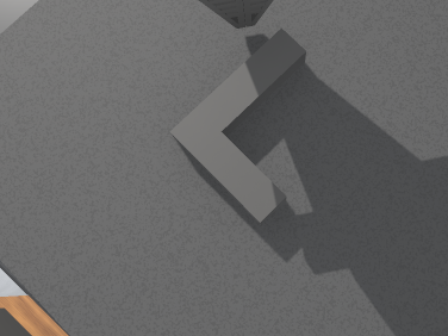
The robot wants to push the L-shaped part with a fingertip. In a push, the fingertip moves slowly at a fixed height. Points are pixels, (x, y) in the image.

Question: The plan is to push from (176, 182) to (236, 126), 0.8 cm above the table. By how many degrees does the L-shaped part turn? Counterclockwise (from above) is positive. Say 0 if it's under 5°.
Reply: 0
